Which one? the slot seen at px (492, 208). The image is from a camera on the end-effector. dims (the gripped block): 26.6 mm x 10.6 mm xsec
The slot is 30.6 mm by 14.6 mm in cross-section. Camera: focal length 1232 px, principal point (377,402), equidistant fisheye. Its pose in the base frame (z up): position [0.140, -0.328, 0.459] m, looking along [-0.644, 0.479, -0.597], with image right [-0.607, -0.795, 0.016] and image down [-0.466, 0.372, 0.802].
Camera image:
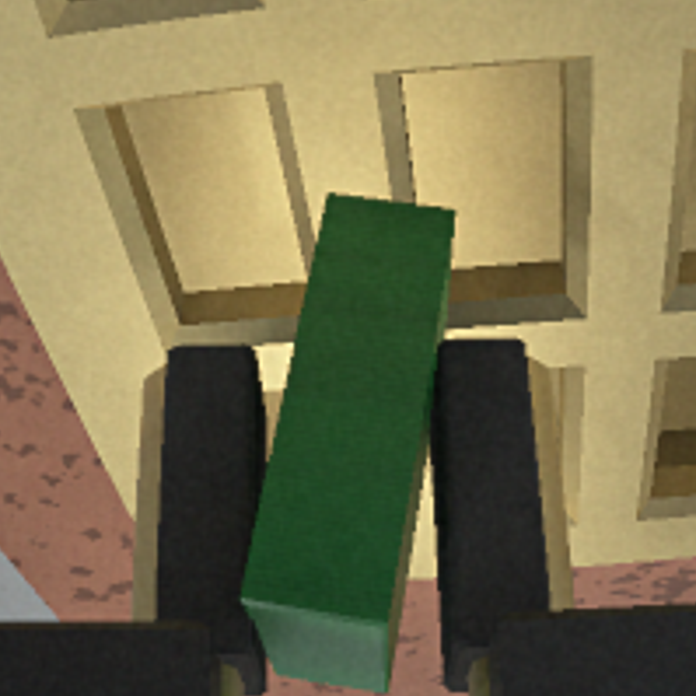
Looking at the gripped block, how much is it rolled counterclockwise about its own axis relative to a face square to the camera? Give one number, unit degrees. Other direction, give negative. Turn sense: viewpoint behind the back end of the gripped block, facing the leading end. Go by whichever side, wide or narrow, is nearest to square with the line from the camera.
5

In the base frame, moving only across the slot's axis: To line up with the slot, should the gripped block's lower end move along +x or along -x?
-x

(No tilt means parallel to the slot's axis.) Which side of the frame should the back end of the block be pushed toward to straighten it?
Right

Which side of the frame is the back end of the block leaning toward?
Left

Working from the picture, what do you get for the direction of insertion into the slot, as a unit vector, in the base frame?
[0.00, 0.00, -1.00]

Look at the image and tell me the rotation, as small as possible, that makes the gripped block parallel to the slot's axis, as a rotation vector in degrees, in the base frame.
[16, 4, 0]

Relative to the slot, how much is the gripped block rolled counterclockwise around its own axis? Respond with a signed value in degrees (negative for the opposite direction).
-7

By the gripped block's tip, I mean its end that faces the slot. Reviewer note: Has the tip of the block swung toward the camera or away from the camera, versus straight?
The tip has swung 12° toward the camera.

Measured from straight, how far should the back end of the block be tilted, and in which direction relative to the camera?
12°, toward the camera

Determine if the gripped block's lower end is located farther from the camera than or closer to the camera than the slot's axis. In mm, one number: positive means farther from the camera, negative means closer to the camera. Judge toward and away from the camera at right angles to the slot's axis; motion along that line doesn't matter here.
1

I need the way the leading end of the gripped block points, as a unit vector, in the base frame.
[0.07, -0.28, -0.96]

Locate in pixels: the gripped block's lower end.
(391,278)

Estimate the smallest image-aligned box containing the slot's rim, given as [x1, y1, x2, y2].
[399, 74, 569, 319]

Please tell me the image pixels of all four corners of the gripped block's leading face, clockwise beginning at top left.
(327,189), (456,206), (444,351), (340,336)

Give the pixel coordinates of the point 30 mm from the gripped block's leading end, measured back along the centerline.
(333,599)

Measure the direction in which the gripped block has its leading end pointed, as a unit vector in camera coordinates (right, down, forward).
[0.16, -0.90, 0.40]

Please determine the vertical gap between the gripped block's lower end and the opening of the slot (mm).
7 mm

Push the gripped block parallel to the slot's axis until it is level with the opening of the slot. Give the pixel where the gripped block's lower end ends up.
(390,220)

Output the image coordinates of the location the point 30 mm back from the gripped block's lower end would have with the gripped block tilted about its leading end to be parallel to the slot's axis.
(401,572)

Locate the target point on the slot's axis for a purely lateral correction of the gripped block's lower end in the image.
(498,265)
